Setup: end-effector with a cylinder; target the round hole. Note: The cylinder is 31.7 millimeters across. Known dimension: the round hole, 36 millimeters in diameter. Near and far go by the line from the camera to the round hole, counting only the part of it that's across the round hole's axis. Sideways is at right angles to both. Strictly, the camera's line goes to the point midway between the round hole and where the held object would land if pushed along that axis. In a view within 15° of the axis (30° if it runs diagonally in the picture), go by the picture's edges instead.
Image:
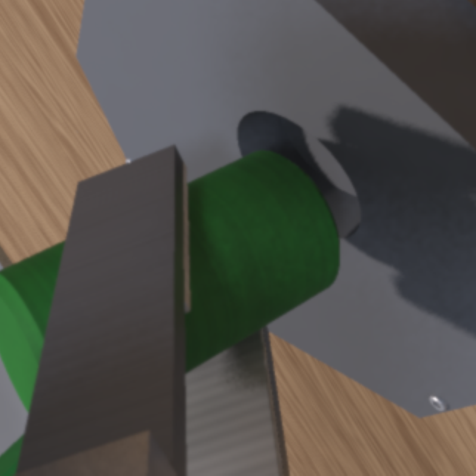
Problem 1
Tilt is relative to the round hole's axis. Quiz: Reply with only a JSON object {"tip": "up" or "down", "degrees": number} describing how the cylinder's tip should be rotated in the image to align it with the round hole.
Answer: {"tip": "up", "degrees": 13}
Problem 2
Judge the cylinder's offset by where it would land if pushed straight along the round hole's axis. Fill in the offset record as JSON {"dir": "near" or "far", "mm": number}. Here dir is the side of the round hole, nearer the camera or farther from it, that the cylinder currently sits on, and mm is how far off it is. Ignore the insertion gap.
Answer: {"dir": "near", "mm": 8.2}
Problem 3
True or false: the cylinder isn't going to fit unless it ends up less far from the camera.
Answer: False
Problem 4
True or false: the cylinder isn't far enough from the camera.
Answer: True
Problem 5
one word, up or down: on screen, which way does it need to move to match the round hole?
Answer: up
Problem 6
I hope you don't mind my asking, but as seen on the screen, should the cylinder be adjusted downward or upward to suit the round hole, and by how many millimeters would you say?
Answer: Upward, 6.0 mm
